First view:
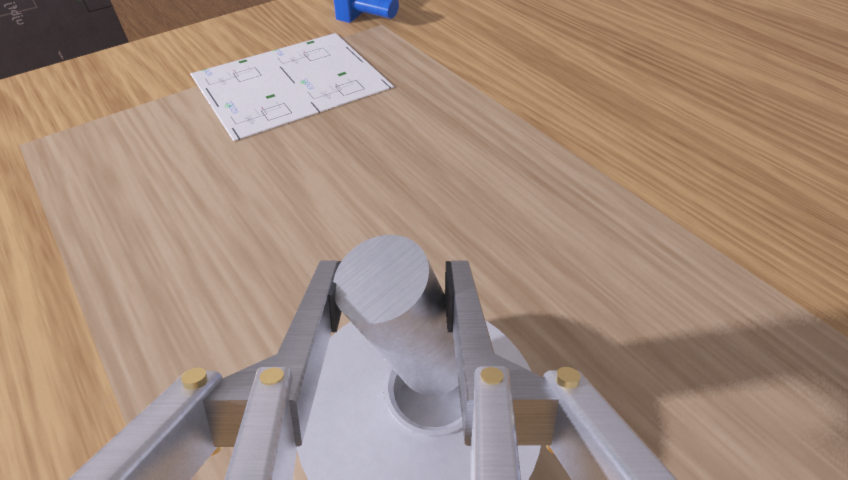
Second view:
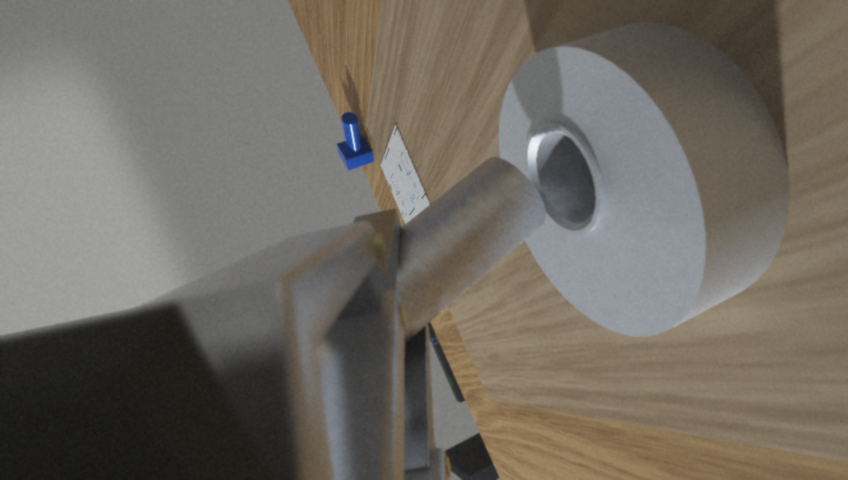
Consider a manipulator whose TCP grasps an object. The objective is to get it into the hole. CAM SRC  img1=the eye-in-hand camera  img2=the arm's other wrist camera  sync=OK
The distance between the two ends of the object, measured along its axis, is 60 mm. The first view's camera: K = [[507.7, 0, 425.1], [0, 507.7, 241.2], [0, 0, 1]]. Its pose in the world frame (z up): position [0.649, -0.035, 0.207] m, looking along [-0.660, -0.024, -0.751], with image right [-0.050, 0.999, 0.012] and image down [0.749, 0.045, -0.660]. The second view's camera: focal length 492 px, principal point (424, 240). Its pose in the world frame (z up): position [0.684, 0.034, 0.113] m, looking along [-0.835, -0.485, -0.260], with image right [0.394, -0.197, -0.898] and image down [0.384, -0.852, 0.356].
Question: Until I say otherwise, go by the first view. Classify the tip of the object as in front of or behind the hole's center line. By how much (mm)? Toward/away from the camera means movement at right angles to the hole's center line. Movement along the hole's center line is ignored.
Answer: 3.3 mm behind
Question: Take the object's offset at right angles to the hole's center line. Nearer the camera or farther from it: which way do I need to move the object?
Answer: Nearer the camera.
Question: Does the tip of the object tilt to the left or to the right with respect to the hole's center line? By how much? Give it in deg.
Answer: 15 degrees right
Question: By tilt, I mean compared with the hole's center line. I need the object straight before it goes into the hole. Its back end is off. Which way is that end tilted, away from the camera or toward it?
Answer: Toward the camera.
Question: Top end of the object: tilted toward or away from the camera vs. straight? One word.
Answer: toward
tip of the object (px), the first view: (434, 358)
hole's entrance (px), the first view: (433, 385)
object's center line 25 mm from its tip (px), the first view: (415, 330)
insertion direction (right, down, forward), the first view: [-0.01, 0.66, 0.75]
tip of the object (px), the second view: (513, 192)
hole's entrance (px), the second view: (558, 180)
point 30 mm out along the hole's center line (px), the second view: (475, 212)
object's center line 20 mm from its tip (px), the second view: (466, 231)
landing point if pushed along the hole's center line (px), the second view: (552, 177)
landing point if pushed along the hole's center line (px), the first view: (433, 377)
